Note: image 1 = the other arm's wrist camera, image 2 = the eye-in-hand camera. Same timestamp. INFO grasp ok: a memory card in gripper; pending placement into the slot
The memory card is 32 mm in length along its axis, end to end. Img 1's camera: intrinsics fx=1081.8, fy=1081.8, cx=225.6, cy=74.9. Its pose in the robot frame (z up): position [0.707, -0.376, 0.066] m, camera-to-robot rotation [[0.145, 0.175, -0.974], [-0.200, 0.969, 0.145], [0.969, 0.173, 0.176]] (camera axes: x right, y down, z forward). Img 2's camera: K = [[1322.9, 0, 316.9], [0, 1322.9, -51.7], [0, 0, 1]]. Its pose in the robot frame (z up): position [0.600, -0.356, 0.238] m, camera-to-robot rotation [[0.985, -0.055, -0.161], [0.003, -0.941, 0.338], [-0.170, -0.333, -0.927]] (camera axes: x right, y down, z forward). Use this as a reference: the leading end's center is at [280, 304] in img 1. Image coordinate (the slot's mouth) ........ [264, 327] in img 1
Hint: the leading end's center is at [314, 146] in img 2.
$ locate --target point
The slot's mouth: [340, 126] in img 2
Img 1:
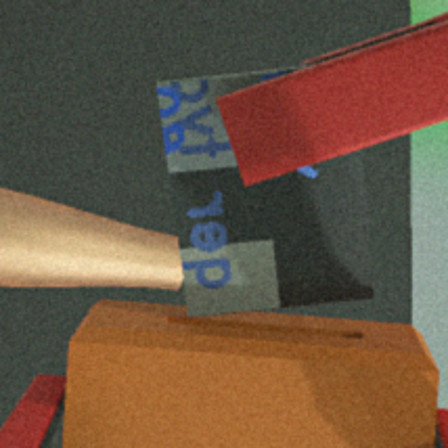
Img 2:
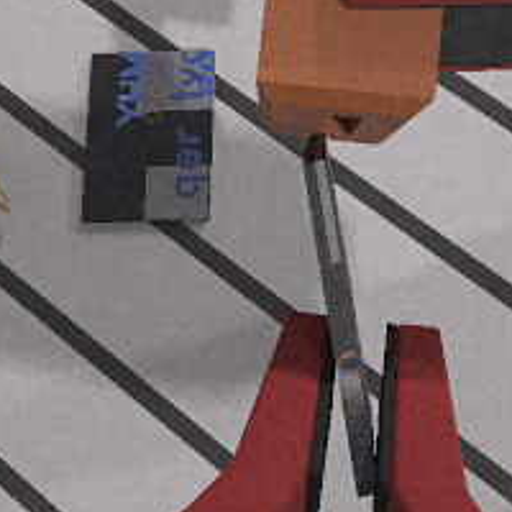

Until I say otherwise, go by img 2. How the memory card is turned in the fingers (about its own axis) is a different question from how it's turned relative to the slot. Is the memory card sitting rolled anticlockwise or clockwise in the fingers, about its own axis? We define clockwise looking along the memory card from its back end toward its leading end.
clockwise
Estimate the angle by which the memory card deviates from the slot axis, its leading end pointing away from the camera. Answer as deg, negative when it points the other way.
-10
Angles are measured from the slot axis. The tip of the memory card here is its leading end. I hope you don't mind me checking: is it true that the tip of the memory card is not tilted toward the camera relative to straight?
No
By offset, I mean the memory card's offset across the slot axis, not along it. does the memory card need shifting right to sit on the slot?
yes
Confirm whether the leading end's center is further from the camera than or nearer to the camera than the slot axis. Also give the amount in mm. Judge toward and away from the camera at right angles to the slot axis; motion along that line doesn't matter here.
2 mm nearer
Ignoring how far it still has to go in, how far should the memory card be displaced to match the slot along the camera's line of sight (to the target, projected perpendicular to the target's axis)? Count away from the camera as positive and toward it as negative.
+2 mm
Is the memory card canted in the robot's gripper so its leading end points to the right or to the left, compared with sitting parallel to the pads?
left
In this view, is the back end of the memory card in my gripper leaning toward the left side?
No
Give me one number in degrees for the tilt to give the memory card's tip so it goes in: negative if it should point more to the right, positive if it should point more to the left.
-15°
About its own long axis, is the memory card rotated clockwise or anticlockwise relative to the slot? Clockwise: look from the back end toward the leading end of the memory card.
anticlockwise
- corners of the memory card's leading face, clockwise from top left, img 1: [188, 309], [371, 291], [373, 299], [188, 318]
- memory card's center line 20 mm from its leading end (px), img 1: [265, 162]
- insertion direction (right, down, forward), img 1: [-0.07, 1.00, 0.04]
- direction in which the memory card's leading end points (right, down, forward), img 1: [0.11, 0.95, 0.30]
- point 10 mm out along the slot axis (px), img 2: [330, 222]
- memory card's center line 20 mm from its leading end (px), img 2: [346, 337]
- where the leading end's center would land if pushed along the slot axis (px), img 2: [317, 122]
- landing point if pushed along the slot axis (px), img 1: [279, 323]
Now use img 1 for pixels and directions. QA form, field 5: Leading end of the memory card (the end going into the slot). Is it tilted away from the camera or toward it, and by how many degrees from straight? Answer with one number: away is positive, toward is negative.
16°
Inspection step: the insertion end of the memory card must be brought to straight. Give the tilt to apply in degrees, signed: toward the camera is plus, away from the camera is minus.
16°
